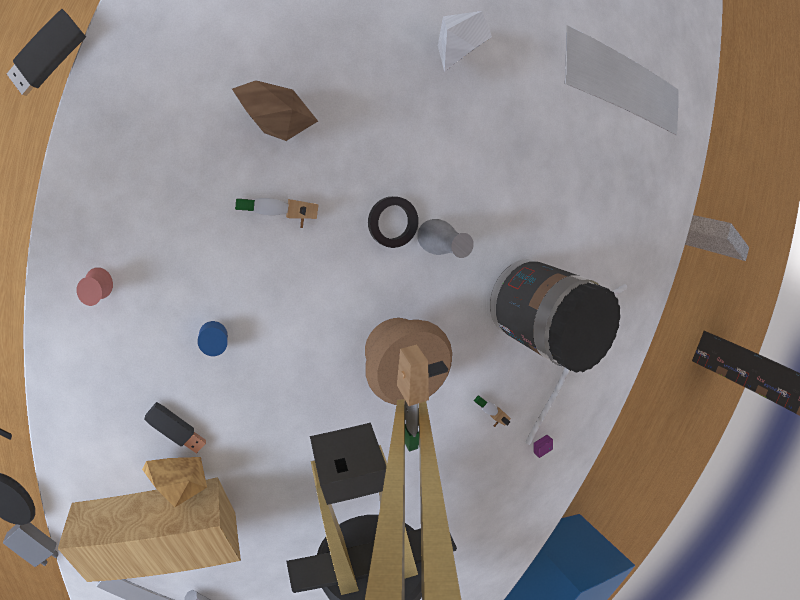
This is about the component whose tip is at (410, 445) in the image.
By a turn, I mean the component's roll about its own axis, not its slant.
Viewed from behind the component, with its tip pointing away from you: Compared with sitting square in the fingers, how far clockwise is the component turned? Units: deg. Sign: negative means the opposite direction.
-23

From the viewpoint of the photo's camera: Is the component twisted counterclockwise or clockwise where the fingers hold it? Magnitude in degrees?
23° counterclockwise

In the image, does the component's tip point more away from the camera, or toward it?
Away
